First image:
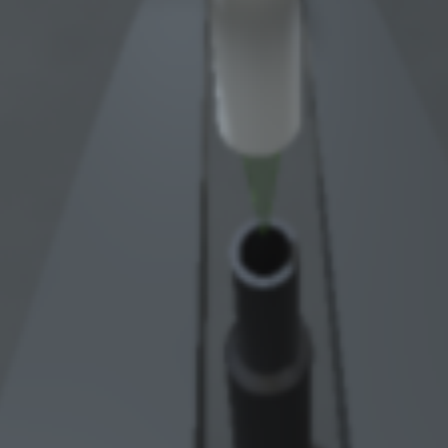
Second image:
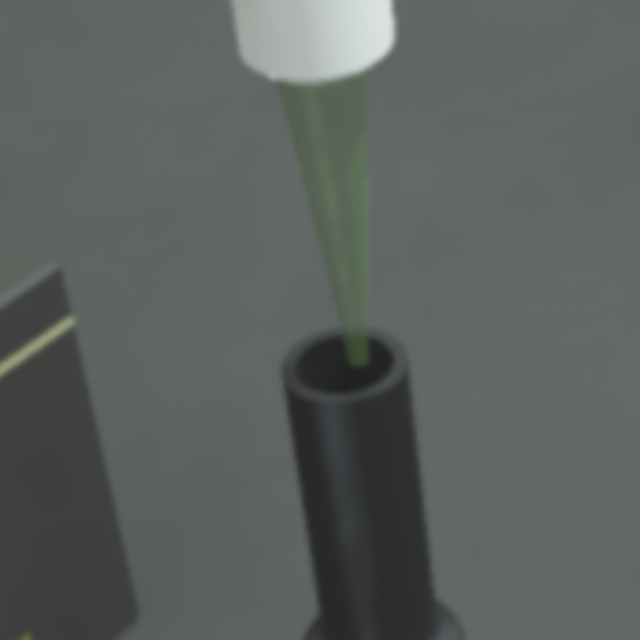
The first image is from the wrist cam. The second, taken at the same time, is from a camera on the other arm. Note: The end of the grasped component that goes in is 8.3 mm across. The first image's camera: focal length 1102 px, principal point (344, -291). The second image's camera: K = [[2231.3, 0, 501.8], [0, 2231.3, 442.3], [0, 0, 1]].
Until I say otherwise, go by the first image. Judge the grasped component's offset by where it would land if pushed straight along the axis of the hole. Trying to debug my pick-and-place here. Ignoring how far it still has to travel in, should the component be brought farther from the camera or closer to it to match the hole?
Closer
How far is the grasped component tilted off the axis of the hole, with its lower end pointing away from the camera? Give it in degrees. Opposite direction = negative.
0
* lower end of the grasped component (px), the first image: (264, 228)
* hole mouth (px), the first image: (264, 250)
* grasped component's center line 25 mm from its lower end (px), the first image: (261, 153)
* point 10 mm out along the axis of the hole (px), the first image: (263, 222)
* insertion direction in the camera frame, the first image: [-0.02, 0.80, 0.60]
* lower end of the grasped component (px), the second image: (358, 360)
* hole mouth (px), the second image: (344, 363)
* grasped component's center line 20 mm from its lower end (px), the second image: (336, 188)
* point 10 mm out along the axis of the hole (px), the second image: (333, 281)
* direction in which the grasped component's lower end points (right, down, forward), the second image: [0.07, 0.78, 0.62]
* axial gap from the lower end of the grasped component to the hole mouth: 2.1 mm
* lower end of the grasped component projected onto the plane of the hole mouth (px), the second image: (360, 377)
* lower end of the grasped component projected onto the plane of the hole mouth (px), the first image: (264, 234)
